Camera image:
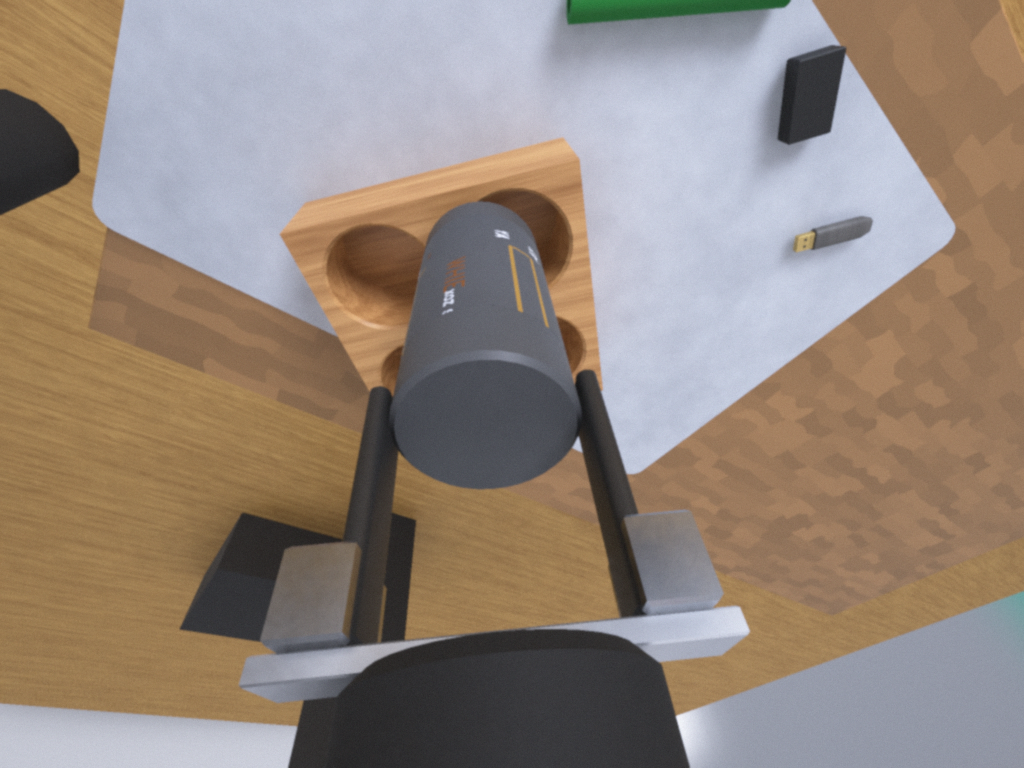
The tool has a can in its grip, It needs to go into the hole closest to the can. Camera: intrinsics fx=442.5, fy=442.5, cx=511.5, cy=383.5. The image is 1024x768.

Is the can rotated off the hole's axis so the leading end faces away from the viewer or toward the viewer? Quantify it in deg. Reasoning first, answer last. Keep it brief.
Leading end at (481, 257)
50 mm back along its center line: (483, 300)
If it were straight, that would be at (484, 301)
The difference has a component of 1.6 px toward the viewer
At about 1.8 px/mm, that's 1.6 / 1.8 = 0.9 mm
Its tail end leans asin(0.9 / 50) = 1° that way, so its leading end points away from the viewer
Answer: 1° away

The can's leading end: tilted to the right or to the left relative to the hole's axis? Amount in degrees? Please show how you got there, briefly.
Leading end at (481, 257)
50 mm back along its center line: (483, 300)
If it were straight, that would be at (484, 301)
The difference has a component of 1.2 px to the left
At about 2.03 px/mm, that's 1.2 / 2.03 = 0.6 mm
Its tail end leans asin(0.6 / 50) = 1° that way, so its leading end points to the right
Answer: 1° right

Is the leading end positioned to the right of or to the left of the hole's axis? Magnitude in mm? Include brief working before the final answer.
Leading end at (481, 257), hole at (514, 250)
Gap along the axis ≈ 8.8 mm
Pushed straight in, it lands at (481, 251)
Its miss has a component of 32.9 px to the left
Scale that way ≈ 1.68 px/mm
Offset = 32.9 / 1.68 = 19.6 mm
Answer: 19.6 mm left
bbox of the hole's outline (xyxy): [458, 192, 569, 299]
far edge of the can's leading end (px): (488, 303)
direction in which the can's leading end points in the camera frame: [-0.07, -0.63, 0.77]
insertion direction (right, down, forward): [-0.08, -0.65, 0.76]
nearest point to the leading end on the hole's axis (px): (515, 256)
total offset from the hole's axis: 19.6 mm
